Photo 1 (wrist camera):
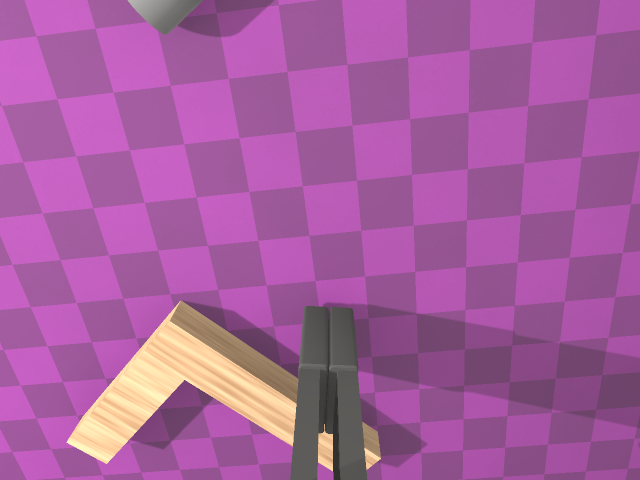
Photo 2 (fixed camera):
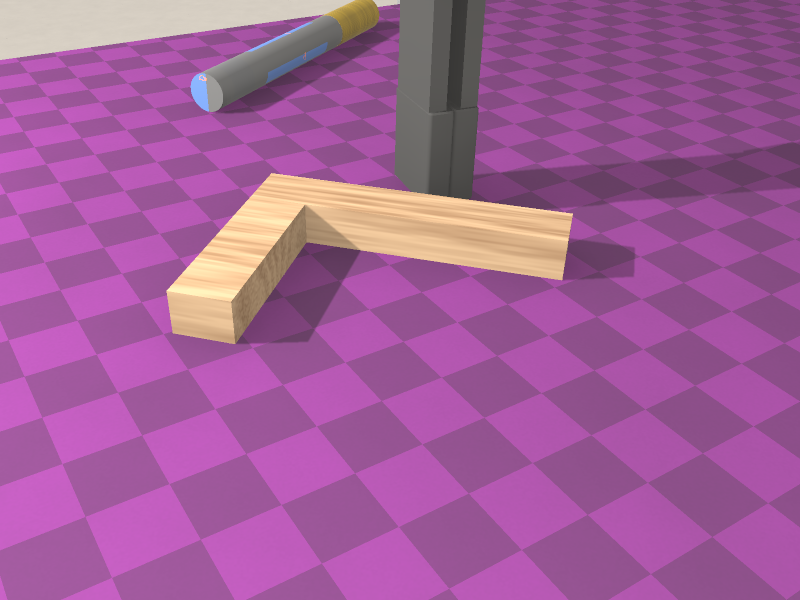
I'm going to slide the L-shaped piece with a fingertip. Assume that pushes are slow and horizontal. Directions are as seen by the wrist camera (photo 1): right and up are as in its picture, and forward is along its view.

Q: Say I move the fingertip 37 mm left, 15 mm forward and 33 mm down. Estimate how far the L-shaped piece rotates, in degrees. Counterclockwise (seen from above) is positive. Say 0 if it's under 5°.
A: -31

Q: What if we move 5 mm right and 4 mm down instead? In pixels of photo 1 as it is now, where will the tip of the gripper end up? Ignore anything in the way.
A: (339, 348)

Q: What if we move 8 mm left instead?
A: (304, 337)
